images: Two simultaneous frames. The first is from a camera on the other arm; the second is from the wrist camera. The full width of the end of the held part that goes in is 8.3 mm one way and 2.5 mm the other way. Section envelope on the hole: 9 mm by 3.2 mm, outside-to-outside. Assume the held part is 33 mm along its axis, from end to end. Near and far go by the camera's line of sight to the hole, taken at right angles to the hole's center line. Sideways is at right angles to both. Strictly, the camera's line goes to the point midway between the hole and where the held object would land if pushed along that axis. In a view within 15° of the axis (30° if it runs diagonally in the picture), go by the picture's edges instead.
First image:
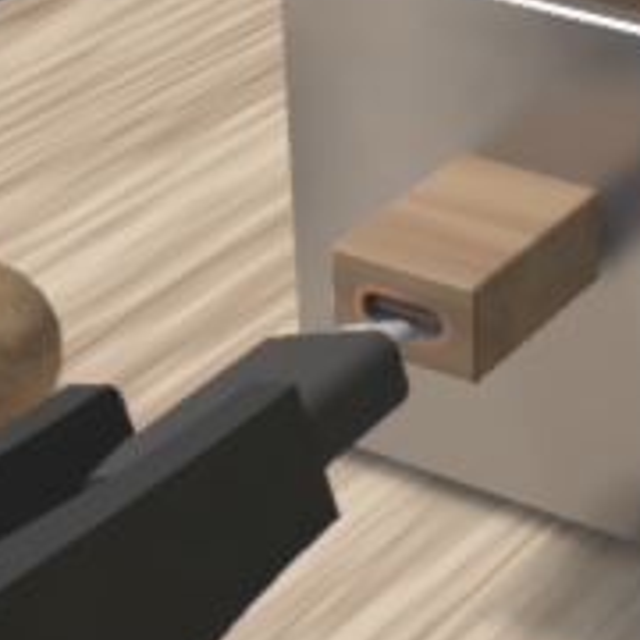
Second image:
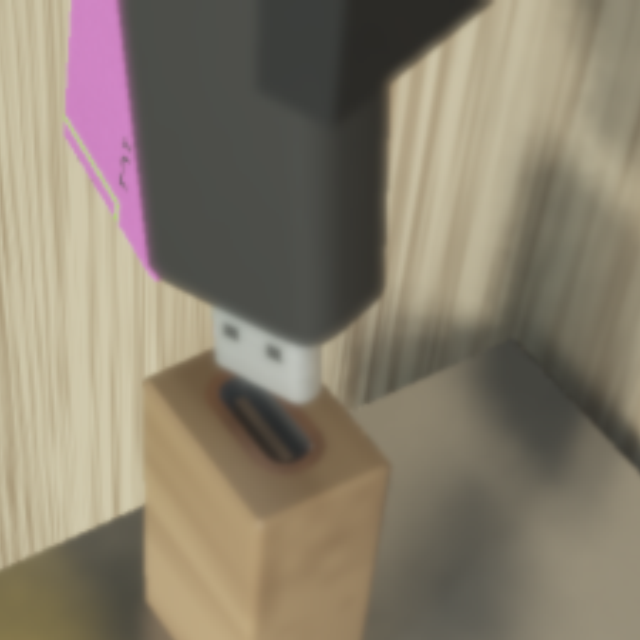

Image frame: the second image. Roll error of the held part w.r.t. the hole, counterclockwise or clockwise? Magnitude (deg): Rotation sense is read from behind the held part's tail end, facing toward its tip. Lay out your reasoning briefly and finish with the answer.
Across its tip, its midline runs from [221, 350] to [315, 398]
Matched to the hole, that would run from [236, 340] to [300, 409]
So it's rolled about 18° counterclockwise
Final answer: counterclockwise, 18°
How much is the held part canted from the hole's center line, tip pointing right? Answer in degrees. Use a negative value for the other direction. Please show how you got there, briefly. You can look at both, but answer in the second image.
Tip at [267, 374]
20 mm back along its center line: [253, 71]
If it were straight, that would be at [288, 73]
The difference has a component of 35.7 px left
At about 18.57 px/mm, that's 35.7 / 18.57 = 1.9 mm
Its tail end leans asin(1.9 / 20) = 5° that way, so its tip points right
Final answer: 5
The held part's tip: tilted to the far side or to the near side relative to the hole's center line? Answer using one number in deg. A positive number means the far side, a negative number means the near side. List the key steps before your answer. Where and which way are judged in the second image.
Tip at [267, 374]
20 mm back along its center line: [253, 71]
If it were straight, that would be at [288, 73]
The difference has a component of 5.5 px to the far side
At about 11.96 px/mm, that's 5.5 / 11.96 = 0.5 mm
Its tail end leans asin(0.5 / 20) = 1° that way, so its tip points to the near side
Final answer: -1
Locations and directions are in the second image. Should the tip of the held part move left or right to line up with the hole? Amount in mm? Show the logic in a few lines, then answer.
Tip at [267, 374], hole at [264, 419]
Gap along the axis ≈ 3.7 mm
Pushed straight in, it lands at [264, 418]
Its miss has a component of 0.6 px right
Scale that way ≈ 14.99 px/mm
Offset = 0.6 / 14.99 = 0.0 mm
Final answer: 0.0 mm
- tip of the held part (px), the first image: [378, 334]
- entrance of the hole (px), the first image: [402, 315]
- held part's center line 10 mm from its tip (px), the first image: [318, 382]
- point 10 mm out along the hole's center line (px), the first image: [337, 366]
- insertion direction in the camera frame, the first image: [0.44, -0.36, 0.83]
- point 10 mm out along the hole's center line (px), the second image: [273, 291]
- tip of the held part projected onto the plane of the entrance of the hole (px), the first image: [402, 316]
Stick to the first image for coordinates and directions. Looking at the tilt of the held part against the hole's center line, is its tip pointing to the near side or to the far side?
far side
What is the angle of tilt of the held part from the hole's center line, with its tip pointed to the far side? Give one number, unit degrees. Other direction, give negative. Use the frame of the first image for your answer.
6
